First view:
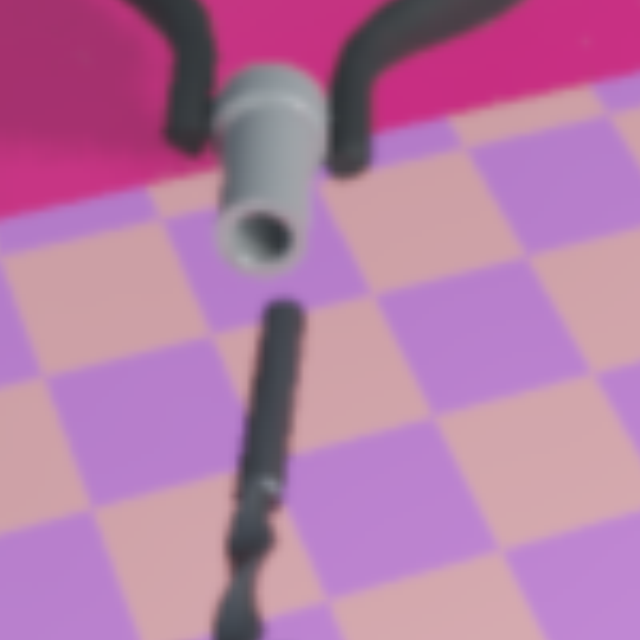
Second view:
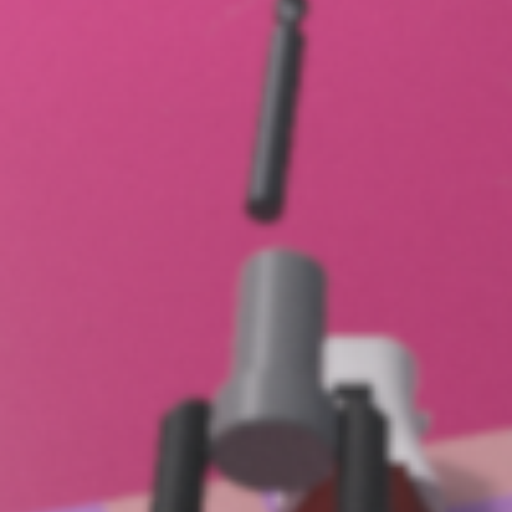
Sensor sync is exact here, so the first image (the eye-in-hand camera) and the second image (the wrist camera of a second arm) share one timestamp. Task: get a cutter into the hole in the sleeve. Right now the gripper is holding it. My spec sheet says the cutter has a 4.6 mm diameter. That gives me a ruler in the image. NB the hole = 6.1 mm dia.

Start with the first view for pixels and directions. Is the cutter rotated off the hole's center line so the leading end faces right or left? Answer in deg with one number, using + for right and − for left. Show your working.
Leading end at [284, 314]
30 mm back along its center line: [257, 505]
If it were straight, that would be at [272, 523]
The difference has a component of 16.1 px left
At about 11.57 px/mm, that's 16.1 / 11.57 = 1.4 mm
Its tail end leans asin(1.4 / 30) = 3° that way, so its leading end points right
Final answer: 3

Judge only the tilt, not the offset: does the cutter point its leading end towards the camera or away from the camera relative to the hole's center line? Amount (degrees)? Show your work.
Leading end at [284, 314]
30 mm back along its center line: [257, 505]
If it were straight, that would be at [272, 523]
The difference has a component of 15.6 px towards the camera
At about 8.47 px/mm, that's 15.6 / 8.47 = 1.8 mm
Its tail end leans asin(1.8 / 30) = 3° that way, so its leading end points away from the camera
Final answer: Away, 3 deg

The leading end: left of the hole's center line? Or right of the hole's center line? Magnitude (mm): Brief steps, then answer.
Leading end at [284, 314], hole at [261, 239]
Gap along the axis ≈ 10.8 mm
Pushed straight in, it lands at [288, 249]
Its miss has a component of 28.1 px right
Scale that way ≈ 9.9 px/mm
Offset = 28.1 / 9.9 = 2.8 mm
Final answer: Right, 2.8 mm

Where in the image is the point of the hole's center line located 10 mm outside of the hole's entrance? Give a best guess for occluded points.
[256, 298]

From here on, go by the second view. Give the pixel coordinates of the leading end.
[263, 214]

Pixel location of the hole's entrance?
[284, 280]

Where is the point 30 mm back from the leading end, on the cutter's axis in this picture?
[289, 33]

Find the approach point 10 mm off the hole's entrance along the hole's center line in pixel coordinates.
[288, 214]

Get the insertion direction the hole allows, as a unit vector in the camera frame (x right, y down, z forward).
[0.00, 0.78, -0.63]

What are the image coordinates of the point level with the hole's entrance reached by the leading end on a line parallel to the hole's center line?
[257, 284]
